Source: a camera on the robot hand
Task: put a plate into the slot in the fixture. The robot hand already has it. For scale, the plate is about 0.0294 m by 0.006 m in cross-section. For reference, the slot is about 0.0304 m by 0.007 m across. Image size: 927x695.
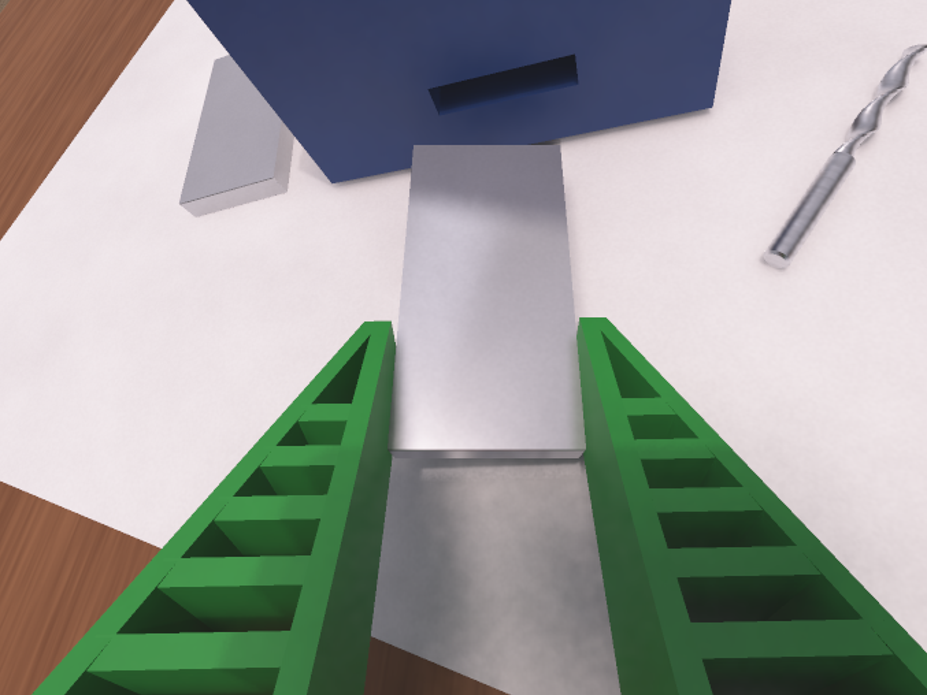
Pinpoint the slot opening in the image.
(502, 86)

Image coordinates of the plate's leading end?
(487, 155)

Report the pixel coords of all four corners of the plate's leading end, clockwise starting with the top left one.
(413, 144), (560, 144), (556, 166), (417, 166)

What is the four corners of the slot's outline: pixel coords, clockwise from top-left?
(427, 89), (575, 53), (578, 84), (439, 115)

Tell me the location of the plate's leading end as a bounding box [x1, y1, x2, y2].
[413, 144, 560, 166]

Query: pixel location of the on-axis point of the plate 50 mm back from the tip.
(486, 386)

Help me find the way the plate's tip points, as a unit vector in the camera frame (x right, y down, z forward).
[0.00, -0.90, 0.43]

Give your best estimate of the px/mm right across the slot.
4.8

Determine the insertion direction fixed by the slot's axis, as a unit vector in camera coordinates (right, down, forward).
[0.00, -0.91, 0.42]

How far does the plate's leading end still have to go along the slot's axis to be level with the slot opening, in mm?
13 mm

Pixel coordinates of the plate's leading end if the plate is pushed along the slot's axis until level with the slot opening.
(487, 109)

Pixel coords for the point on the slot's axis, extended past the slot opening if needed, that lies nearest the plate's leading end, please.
(503, 133)

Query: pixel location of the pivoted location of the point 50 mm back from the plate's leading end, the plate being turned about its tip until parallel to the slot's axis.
(486, 386)

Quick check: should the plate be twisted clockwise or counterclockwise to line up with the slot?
counterclockwise

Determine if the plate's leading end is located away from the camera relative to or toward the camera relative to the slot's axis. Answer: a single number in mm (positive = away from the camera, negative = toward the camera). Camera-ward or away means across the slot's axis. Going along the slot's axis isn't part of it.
6

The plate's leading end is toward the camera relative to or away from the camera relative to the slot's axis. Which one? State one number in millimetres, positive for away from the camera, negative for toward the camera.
6
